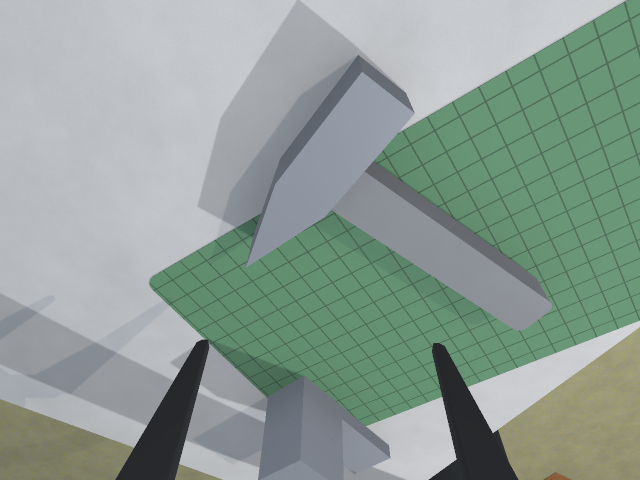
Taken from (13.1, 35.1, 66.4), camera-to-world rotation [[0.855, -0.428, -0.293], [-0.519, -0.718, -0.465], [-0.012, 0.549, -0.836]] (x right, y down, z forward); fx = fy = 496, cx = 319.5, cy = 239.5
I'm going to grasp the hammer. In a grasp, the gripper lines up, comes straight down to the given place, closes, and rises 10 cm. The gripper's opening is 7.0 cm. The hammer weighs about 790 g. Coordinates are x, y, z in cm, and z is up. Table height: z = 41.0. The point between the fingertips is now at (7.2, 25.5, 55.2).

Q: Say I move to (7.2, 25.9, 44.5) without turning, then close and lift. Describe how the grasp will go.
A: The fingers miss it, and close on air.
